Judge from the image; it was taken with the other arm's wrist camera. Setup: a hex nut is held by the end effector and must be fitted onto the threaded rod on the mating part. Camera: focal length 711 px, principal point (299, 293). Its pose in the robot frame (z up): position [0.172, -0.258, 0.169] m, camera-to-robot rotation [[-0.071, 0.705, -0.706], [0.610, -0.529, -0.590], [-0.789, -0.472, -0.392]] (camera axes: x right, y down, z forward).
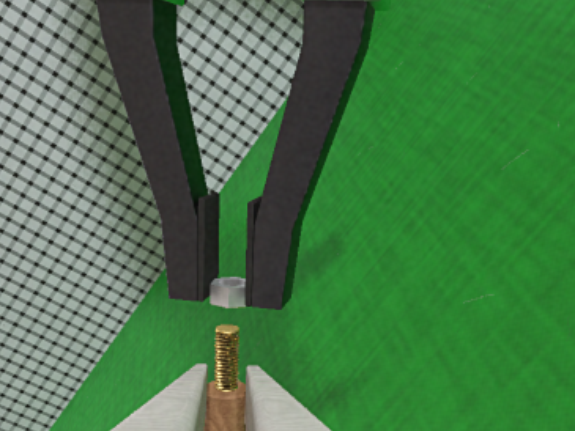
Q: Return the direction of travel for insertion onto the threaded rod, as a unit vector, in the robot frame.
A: [0.49, -0.69, -0.53]
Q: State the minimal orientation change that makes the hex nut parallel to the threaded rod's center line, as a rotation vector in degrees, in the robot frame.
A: [0, 0, 0]
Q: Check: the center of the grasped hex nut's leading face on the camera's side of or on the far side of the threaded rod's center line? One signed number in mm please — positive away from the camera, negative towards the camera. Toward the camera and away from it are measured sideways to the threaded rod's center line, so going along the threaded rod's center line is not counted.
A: 1
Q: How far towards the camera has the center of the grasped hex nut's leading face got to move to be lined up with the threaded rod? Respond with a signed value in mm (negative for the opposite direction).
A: 1
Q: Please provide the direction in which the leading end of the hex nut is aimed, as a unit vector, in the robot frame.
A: [0.49, -0.69, -0.53]
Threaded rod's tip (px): (227, 328)
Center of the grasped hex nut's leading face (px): (231, 302)
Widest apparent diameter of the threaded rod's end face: 24 px
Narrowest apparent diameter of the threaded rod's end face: 7 px
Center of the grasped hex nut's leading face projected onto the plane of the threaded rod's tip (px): (231, 326)
